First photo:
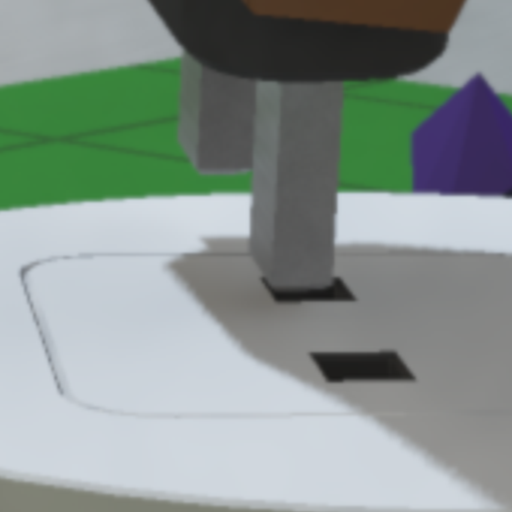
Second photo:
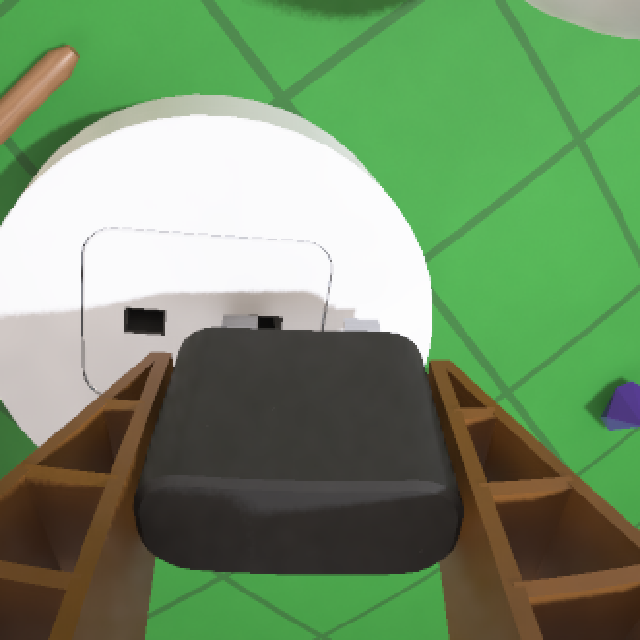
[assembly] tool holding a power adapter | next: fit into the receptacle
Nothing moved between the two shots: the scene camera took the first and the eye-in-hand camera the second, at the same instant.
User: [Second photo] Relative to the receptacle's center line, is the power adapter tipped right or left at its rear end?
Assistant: left

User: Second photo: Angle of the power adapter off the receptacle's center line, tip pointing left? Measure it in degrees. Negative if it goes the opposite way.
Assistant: -9

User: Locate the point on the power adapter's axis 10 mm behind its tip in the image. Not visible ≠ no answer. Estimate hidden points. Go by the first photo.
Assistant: x=257, y=73

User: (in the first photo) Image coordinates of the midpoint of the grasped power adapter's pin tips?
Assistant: x=250, y=216

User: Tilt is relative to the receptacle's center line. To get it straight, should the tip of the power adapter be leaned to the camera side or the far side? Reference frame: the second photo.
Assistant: Lean it 2° to the camera side.

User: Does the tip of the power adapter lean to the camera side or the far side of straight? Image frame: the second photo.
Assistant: It leans to the far side, by 2°.

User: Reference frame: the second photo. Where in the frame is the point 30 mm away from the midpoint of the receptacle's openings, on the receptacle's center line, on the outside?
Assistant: x=209, y=424

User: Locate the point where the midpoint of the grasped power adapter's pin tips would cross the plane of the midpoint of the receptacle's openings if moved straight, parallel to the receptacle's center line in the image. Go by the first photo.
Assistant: x=249, y=269

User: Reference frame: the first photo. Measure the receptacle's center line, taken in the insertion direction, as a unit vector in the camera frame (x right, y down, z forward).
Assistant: [-0.02, 0.99, 0.15]

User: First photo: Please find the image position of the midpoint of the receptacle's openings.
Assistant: x=333, y=326

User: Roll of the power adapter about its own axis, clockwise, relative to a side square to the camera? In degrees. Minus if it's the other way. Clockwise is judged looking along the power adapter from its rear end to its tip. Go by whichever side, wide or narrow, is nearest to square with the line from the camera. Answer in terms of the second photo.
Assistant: 0

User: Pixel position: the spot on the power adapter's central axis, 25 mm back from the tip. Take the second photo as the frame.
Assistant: x=299, y=405

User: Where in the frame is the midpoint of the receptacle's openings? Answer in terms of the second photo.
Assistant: x=203, y=325

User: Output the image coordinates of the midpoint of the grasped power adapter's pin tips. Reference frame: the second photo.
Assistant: x=301, y=325

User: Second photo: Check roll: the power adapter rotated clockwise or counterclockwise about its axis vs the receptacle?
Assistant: counterclockwise

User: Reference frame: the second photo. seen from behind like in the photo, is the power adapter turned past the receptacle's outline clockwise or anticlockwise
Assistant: anticlockwise

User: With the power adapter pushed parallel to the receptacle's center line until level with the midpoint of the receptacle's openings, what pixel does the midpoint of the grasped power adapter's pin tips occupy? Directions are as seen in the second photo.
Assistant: x=298, y=316
